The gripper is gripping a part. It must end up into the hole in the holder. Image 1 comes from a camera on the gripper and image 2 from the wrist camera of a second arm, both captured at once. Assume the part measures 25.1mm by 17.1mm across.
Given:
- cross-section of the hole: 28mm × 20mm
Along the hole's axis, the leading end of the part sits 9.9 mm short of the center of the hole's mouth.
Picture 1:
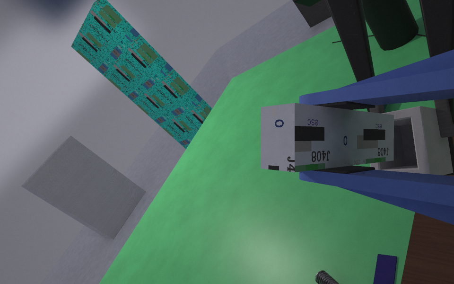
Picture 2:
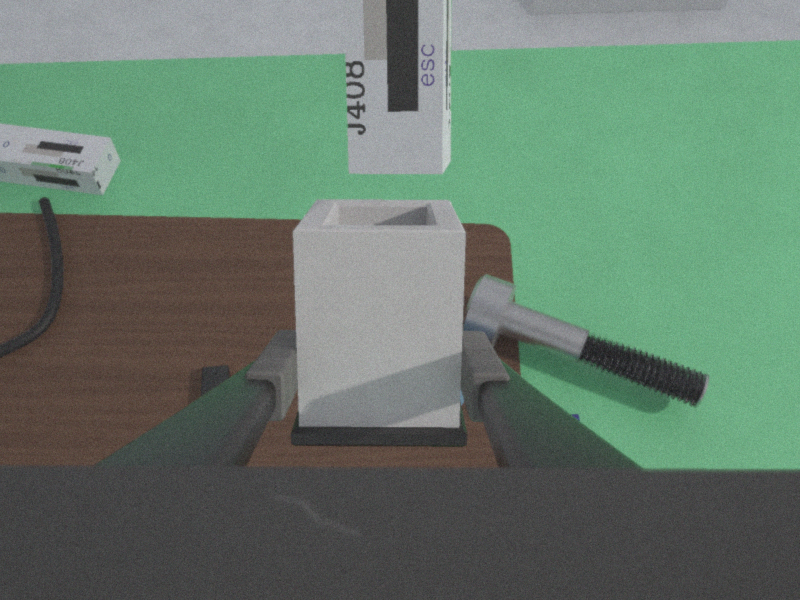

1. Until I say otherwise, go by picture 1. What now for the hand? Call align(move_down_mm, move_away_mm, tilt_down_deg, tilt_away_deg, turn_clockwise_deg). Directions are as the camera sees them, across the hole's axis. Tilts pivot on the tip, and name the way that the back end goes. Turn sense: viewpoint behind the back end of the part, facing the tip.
align(4.3, -4.9, 0, 1, -7)
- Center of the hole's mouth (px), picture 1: x=394, y=144
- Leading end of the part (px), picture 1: x=377, y=137
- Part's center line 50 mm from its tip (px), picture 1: x=329, y=137
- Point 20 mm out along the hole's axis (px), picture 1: x=378, y=145
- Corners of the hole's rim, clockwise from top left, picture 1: x=374, y=124, x=410, y=118, x=417, y=168, x=379, y=169
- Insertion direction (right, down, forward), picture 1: [0.79, -0.01, 0.61]
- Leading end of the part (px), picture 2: x=403, y=167
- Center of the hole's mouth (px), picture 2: x=381, y=212
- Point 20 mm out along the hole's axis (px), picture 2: x=381, y=113
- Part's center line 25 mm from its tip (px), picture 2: x=402, y=32
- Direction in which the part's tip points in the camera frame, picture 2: [0.01, 0.96, 0.27]
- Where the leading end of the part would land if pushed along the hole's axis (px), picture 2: x=402, y=216
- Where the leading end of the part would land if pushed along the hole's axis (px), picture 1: x=385, y=137
